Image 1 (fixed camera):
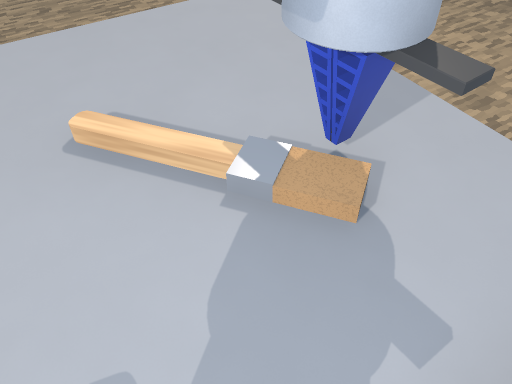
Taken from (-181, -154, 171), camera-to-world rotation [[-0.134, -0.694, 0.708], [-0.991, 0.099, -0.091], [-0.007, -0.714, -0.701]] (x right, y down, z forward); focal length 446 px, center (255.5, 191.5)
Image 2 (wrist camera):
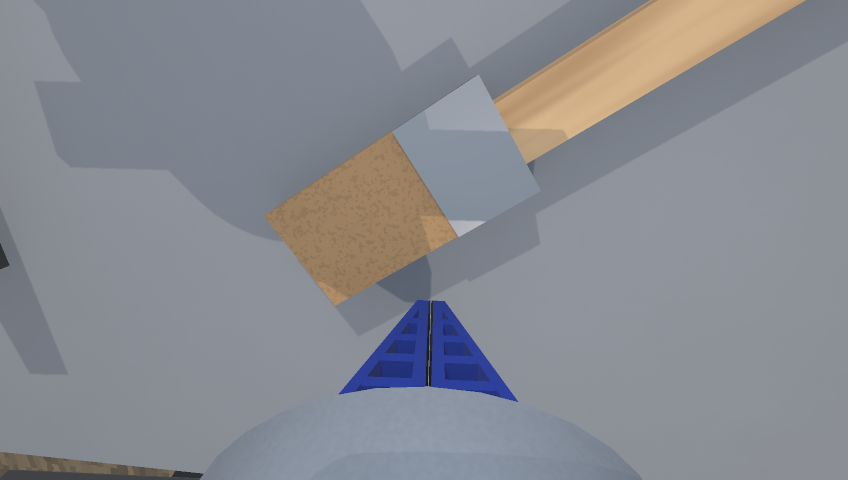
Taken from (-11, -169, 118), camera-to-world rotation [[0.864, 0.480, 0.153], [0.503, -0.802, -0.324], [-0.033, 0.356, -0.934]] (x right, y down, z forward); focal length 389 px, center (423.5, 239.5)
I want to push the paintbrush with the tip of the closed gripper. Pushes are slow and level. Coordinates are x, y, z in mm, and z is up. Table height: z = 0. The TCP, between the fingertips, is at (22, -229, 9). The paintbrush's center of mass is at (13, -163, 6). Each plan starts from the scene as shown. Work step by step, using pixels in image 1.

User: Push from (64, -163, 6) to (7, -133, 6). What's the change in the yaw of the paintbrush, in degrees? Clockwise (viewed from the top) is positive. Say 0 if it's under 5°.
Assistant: Center of mass: (228, 160)
Path: (220, 109) to (174, 172)
Looking along the push, its line passes 24 mm right of the center of mass.
Pushing on the right turns it counterclockwise.
Answer: -25

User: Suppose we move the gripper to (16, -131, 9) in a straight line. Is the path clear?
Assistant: Path of the gripper's tip: (338, 137) to (171, 159)
Height above the table: 9 mm to 9 mm
After 25 mm, a finger hits the paintbrush at (294, 147).
Answer: No.

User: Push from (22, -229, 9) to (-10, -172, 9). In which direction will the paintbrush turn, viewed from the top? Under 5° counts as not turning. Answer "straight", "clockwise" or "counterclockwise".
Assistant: Center of mass: (228, 160)
Path: (338, 137) to (248, 183)
Looking along the push, its line passes 24 mm left of the center of mass.
Pushing on the left turns it clockwise.
Answer: clockwise

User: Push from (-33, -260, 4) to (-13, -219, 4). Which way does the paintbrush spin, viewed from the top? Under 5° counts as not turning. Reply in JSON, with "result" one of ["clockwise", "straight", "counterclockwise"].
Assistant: Center of mass: (228, 160)
Path: (422, 203) to (336, 184)
Looking along the push, its line passes 1 mm right of the center of mass.
That leaves almost no lever to turn it.
Answer: {"result": "straight"}

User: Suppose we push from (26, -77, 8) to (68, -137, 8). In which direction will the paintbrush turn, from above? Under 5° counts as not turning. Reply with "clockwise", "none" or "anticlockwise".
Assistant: Center of mass: (228, 160)
Path: (74, 158) to (179, 107)
Looking along the push, its line passes 60 mm left of the center of mass.
Pushing on the left turns it clockwise.
Answer: clockwise

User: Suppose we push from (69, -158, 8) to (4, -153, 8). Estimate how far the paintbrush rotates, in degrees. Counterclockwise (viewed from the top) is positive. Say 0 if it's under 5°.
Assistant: Center of mass: (228, 160)
Path: (213, 103) to (211, 170)
Looking along the push, its line passes 10 mm right of the center of mass.
Pushing on the right turns it counterclockwise.
Answer: 19
